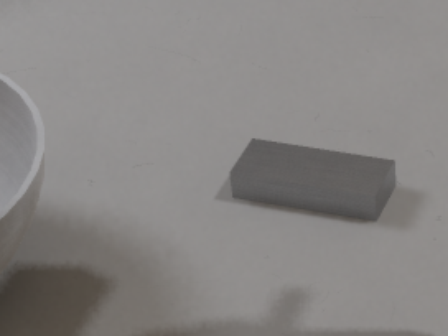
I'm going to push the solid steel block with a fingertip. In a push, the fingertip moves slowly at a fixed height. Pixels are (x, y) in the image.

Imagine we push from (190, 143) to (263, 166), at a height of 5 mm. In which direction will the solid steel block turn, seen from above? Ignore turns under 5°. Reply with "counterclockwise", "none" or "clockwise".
none
